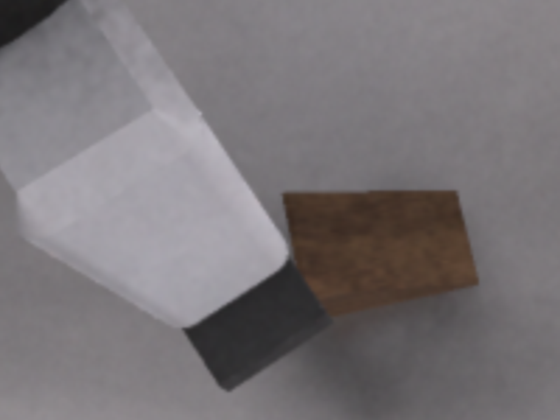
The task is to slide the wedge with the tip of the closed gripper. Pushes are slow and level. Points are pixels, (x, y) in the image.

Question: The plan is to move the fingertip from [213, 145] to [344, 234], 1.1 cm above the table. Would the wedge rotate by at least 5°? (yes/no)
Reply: yes
